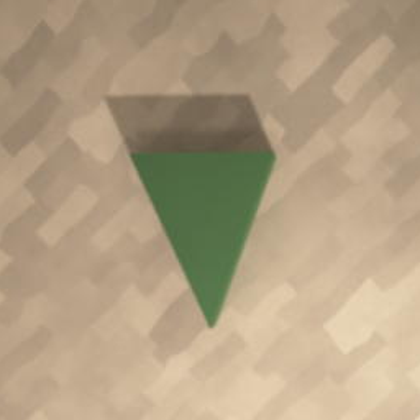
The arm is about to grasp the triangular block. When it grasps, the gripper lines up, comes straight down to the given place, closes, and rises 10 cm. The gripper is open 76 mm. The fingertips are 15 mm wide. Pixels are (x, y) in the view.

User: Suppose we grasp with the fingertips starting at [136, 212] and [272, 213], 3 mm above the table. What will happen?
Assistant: It's held firmly, and lifts cleanly.
